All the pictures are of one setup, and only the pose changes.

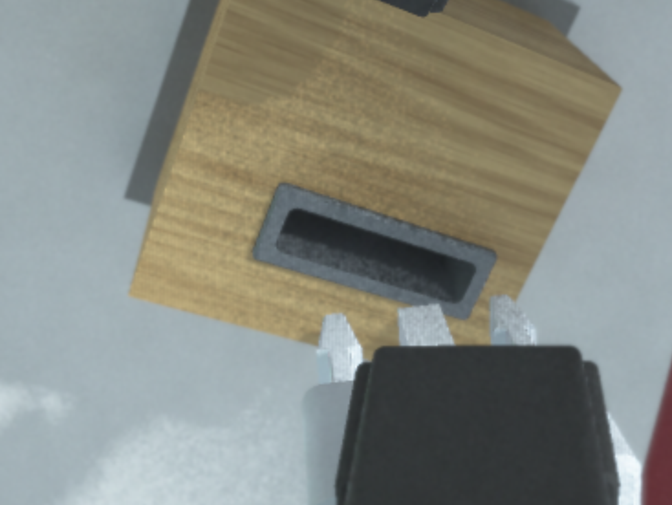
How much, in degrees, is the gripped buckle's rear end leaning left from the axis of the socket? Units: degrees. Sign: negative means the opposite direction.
-1
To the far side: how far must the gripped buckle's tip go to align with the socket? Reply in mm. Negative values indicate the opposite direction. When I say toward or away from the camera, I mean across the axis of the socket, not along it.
-5
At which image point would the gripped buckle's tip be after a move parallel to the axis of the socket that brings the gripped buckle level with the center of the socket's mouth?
(407, 283)
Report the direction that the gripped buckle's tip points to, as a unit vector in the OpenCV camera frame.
[-0.22, -0.36, 0.91]

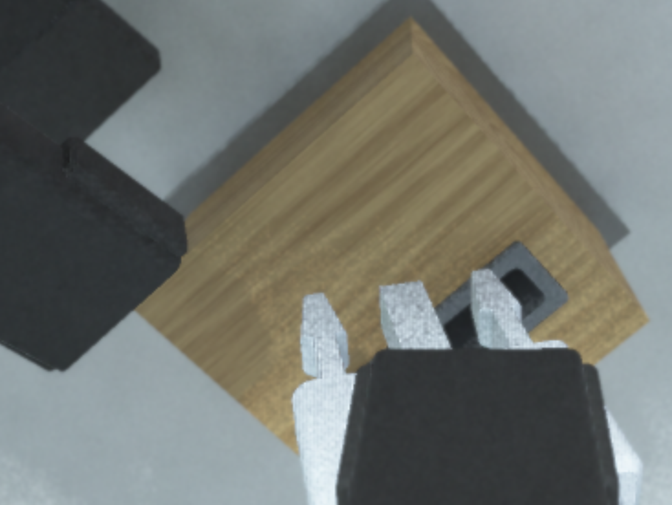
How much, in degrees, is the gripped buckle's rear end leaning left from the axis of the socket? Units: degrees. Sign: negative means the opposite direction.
-11
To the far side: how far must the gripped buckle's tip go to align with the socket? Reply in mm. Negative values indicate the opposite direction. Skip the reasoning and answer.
10
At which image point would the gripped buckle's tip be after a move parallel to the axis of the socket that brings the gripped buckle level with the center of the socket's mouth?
(400, 277)
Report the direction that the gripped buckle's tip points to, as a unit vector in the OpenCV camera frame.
[-0.28, -0.45, 0.85]

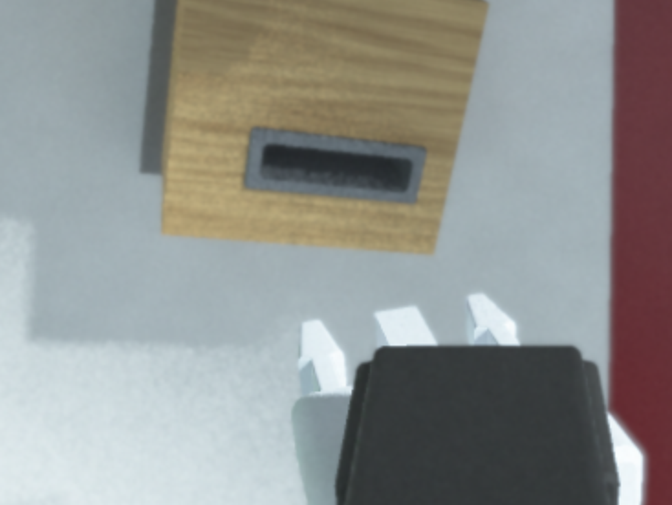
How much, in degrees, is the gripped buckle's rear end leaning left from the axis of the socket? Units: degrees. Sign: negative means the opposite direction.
-2
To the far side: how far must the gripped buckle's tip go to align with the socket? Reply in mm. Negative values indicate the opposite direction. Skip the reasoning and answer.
2
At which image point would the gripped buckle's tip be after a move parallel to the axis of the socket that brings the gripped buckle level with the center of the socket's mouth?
(329, 161)
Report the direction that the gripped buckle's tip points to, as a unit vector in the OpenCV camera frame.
[-0.31, -0.35, 0.88]

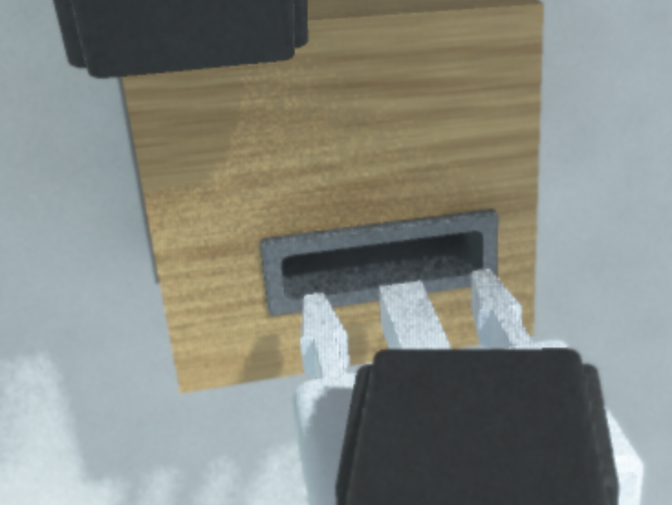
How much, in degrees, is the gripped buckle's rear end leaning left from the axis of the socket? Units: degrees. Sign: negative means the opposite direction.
0
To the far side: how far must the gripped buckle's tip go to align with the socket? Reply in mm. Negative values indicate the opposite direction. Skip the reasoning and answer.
0
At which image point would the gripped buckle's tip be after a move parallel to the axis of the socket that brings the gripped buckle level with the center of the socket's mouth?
(385, 265)
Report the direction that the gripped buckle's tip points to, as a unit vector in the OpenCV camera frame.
[-0.28, -0.45, 0.85]

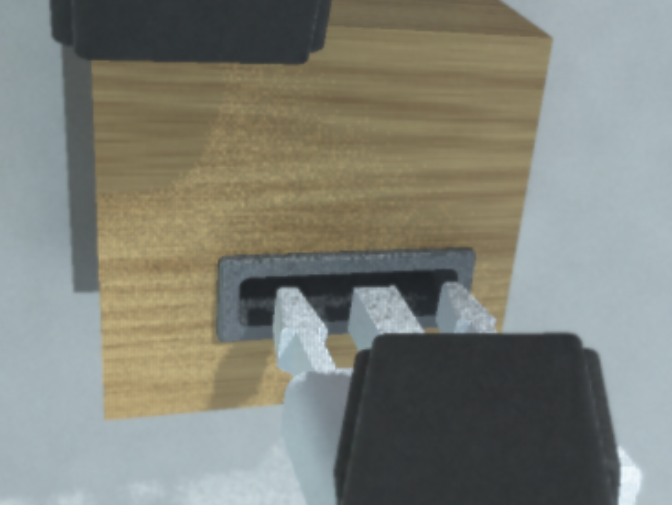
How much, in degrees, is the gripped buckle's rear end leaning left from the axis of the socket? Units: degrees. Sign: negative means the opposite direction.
-3
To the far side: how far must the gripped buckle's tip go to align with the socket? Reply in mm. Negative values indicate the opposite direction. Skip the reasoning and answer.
-2
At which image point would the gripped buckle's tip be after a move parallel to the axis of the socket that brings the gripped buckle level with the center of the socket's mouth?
(368, 302)
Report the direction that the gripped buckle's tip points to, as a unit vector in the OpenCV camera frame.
[-0.40, -0.45, 0.80]

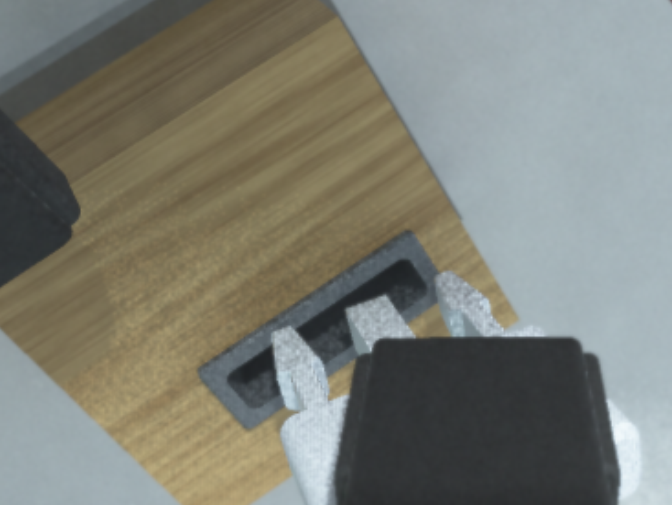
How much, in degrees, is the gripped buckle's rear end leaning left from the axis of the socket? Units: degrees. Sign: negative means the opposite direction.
-2
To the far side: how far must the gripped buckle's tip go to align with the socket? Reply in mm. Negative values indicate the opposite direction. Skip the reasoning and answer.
1
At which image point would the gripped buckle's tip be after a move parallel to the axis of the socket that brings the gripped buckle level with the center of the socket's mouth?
(363, 309)
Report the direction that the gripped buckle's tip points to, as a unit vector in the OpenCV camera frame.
[-0.41, -0.38, 0.83]

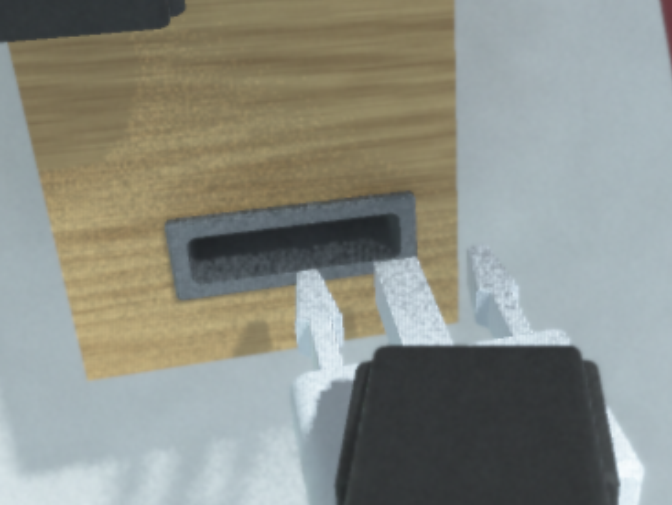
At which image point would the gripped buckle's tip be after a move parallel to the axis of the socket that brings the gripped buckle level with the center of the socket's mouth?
(378, 236)
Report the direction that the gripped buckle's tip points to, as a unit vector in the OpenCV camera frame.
[-0.30, -0.54, 0.78]

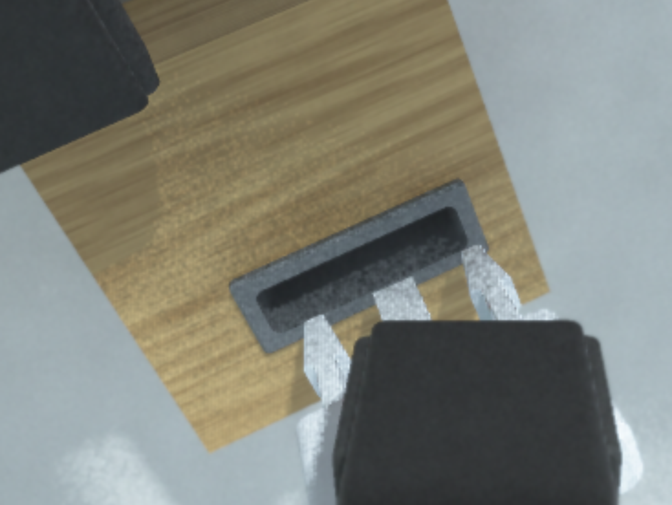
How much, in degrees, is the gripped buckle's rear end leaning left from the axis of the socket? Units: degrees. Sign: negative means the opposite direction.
2
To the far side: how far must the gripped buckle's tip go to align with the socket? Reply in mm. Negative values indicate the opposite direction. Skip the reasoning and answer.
-4
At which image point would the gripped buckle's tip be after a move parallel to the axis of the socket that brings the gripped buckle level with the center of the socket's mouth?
(393, 286)
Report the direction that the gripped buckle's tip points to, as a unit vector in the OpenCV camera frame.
[-0.28, -0.45, 0.85]
